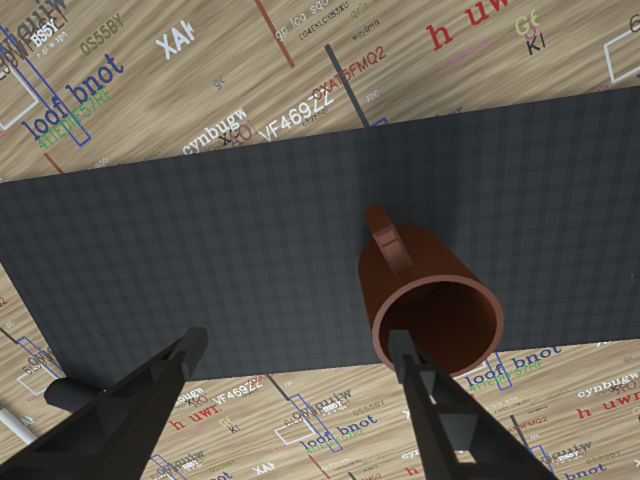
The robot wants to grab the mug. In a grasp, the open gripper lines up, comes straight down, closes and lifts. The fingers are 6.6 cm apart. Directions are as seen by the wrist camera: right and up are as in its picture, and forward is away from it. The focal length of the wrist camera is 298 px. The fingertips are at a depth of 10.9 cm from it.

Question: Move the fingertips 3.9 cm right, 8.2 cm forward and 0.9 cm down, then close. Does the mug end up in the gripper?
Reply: Yes.
